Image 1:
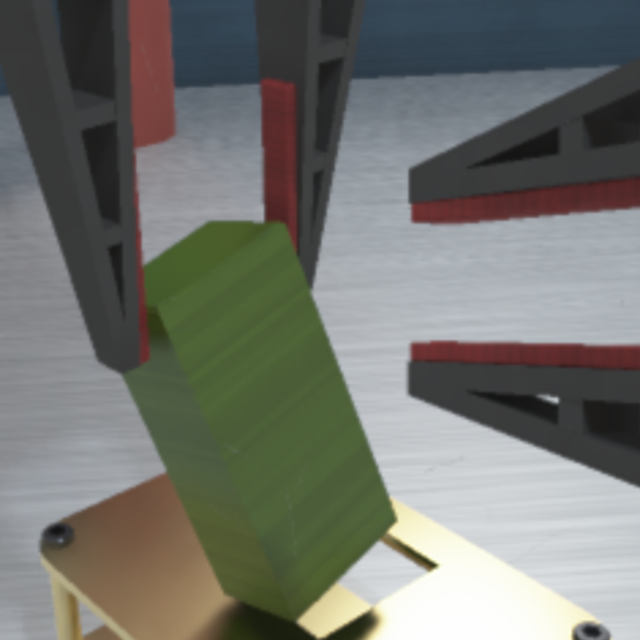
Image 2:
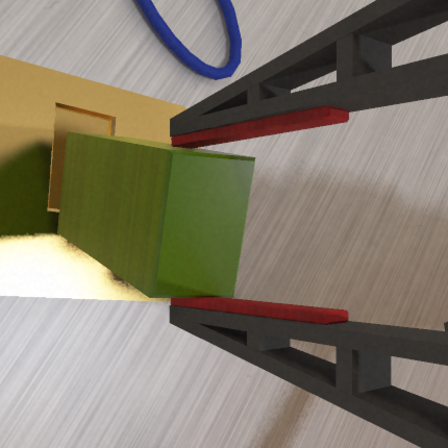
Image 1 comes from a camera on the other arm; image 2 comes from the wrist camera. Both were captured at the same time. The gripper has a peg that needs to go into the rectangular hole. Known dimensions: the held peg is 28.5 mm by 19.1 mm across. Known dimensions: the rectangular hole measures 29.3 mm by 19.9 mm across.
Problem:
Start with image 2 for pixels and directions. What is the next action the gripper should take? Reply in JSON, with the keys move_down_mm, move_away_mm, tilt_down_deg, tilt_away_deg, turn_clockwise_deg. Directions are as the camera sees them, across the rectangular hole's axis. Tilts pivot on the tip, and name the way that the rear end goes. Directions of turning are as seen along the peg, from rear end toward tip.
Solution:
{"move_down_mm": -6.9, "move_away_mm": 2.0, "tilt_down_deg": -10, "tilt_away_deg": 16, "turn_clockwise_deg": 5}
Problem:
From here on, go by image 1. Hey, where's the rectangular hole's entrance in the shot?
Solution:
(341, 572)
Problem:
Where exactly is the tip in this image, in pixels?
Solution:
(312, 560)
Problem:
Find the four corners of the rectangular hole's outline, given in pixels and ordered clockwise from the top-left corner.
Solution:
(247, 580), (361, 519), (435, 565), (319, 634)
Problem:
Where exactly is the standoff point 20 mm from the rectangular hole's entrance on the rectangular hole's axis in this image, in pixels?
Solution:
(342, 482)
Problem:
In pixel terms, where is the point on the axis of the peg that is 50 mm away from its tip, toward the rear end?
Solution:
(213, 325)
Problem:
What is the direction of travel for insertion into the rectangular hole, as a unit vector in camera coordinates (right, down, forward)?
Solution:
[0.03, 0.90, 0.43]
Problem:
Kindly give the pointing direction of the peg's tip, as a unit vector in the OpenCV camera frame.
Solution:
[0.35, 0.85, 0.38]
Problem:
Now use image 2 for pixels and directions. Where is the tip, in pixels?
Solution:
(93, 184)
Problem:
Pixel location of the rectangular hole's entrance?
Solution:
(82, 162)
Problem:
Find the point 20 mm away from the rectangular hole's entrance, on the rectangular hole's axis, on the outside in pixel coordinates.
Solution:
(125, 154)
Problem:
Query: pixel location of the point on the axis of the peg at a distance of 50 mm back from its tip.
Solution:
(174, 216)
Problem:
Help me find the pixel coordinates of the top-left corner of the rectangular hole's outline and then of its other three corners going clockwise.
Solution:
(57, 105), (113, 119), (106, 215), (50, 207)
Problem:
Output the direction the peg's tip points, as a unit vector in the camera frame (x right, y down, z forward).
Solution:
[-0.33, -0.21, 0.92]
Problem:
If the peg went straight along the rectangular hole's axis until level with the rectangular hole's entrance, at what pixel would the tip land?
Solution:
(80, 186)
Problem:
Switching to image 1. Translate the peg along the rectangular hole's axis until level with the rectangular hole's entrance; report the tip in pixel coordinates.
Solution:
(312, 588)
